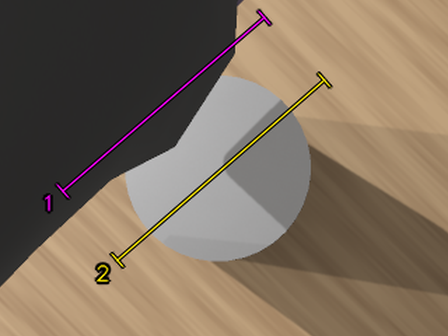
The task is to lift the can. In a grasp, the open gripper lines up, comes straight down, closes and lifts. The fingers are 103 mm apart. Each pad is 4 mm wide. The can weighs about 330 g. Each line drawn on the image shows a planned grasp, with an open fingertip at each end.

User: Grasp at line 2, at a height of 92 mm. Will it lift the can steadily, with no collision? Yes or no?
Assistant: Yes
